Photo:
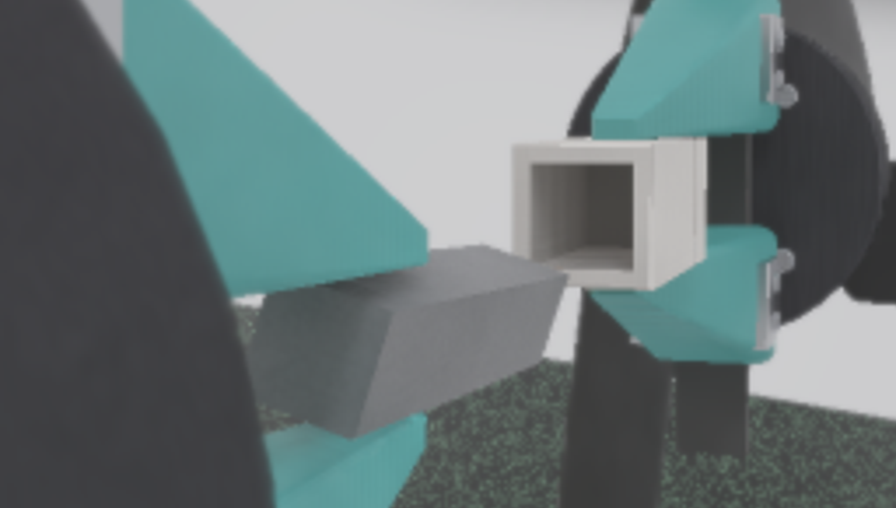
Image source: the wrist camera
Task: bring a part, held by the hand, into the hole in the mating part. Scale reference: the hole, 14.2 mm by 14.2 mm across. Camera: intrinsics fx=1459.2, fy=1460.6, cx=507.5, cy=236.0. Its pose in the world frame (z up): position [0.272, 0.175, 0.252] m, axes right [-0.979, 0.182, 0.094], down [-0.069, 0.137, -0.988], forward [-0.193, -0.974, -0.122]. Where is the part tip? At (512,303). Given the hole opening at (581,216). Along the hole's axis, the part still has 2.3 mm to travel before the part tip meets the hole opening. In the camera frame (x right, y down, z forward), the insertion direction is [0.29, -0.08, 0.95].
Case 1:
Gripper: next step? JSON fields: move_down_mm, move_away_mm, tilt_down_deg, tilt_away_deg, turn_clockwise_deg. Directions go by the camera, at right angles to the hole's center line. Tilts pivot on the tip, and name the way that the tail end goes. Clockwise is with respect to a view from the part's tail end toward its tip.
{"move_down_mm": -7.7, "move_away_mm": -12.5, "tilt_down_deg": 3, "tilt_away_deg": 1, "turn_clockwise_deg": -17}
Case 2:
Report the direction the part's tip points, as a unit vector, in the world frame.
[-0.46, -0.89, -0.06]
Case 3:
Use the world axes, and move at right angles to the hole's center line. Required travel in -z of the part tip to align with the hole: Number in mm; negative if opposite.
-13
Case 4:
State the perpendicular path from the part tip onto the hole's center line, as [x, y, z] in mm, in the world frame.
[-6.9, 3.4, 12.5]
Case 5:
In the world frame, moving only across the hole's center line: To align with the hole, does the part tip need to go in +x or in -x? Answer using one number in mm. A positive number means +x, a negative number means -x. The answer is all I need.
-7
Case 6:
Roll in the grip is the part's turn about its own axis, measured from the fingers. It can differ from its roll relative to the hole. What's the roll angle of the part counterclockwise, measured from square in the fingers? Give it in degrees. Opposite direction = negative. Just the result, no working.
-17.4
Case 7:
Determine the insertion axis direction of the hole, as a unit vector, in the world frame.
[-0.46, -0.89, -0.01]
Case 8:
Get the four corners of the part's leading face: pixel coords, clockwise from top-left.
(484,243), (569,274), (540,362), (456,331)
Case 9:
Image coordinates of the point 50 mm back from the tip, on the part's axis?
(373,338)
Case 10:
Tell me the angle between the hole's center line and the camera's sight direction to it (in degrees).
14.4°
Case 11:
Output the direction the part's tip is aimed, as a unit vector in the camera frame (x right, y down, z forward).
[0.28, -0.03, 0.96]
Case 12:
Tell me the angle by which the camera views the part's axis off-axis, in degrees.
16.8°
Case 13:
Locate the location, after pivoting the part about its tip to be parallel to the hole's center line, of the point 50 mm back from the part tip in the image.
(371,365)
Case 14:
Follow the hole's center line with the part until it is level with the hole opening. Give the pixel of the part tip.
(517,301)
